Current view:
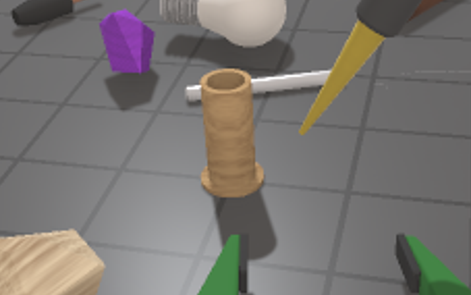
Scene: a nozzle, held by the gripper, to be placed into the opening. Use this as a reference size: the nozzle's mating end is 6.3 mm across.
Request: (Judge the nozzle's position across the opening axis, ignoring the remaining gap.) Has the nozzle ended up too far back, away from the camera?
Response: No

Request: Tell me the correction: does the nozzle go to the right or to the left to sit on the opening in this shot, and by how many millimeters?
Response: To the left, 15.8 millimeters

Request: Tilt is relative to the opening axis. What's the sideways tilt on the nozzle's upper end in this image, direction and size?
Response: Right, 32°

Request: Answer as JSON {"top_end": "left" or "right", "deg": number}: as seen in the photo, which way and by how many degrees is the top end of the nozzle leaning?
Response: {"top_end": "right", "deg": 32}

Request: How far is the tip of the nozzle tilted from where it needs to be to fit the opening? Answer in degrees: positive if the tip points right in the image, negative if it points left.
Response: -32°

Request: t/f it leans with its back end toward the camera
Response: false

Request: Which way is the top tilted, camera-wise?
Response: Away from the camera.

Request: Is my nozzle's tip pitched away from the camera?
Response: No.
